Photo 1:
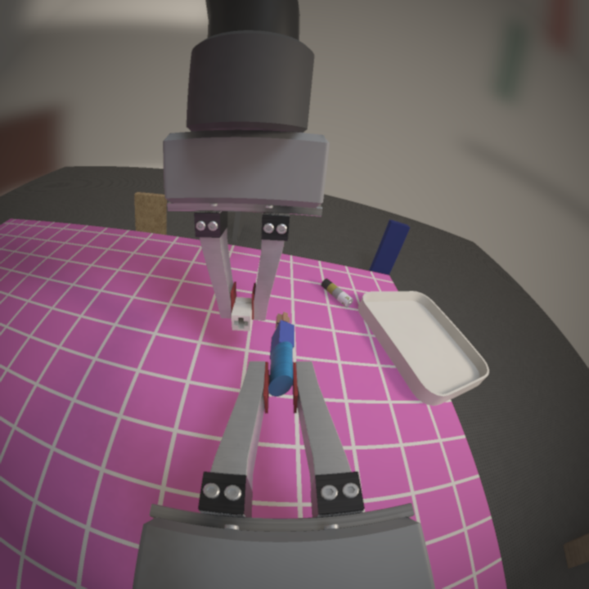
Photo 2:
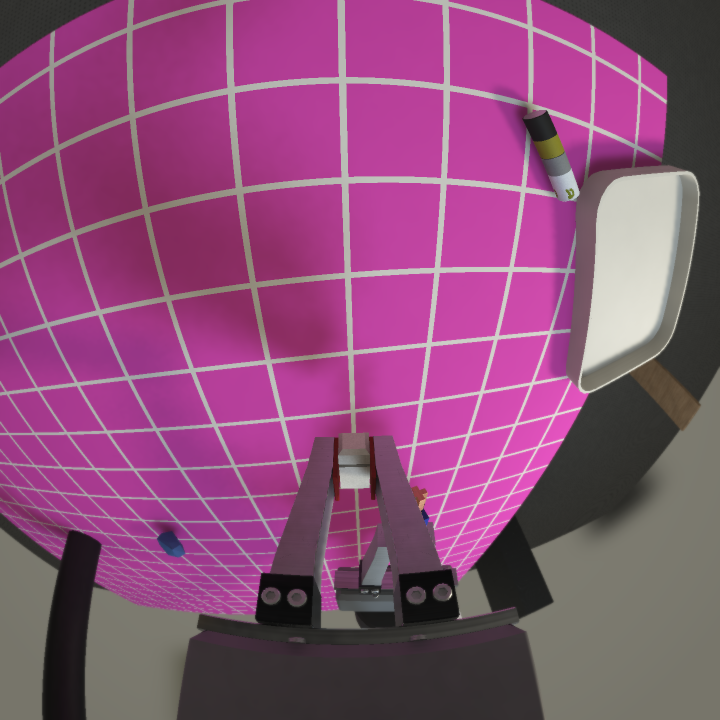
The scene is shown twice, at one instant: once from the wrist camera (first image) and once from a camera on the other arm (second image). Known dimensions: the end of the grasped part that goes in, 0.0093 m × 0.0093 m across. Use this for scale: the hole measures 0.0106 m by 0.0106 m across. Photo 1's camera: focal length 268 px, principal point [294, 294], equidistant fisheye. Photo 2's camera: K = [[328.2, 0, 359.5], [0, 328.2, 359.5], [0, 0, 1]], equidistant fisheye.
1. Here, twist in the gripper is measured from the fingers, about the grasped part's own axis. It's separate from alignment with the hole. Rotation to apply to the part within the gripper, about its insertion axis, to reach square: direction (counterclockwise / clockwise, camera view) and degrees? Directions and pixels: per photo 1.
counterclockwise, 23°

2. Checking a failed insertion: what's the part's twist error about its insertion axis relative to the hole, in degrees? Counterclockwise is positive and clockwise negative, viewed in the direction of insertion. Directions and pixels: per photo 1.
-19°

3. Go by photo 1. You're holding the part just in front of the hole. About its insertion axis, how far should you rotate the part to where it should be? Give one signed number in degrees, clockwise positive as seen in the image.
-19°

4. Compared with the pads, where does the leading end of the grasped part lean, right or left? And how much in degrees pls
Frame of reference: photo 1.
Right, 2 degrees

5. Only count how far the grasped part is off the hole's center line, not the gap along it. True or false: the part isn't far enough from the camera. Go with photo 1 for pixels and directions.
True

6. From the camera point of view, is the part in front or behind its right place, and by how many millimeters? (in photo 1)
In front, 12 mm

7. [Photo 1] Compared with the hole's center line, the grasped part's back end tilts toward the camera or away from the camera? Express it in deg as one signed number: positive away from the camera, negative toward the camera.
1

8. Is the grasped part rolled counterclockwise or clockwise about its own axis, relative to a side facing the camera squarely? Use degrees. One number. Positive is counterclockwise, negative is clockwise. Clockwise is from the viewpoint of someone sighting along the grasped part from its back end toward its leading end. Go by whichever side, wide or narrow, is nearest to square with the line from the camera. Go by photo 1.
-21
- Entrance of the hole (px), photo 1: [241, 323]
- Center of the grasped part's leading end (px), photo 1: [283, 316]
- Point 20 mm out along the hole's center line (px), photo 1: [237, 341]
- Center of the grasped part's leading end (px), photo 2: [418, 493]
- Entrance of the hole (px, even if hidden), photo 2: [355, 477]
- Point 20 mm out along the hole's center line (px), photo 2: [355, 499]
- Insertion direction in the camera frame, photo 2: [-0.01, -0.85, -0.52]
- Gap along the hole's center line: 2 mm
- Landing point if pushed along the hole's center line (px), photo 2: [419, 490]
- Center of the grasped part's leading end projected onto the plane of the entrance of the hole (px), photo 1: [283, 314]
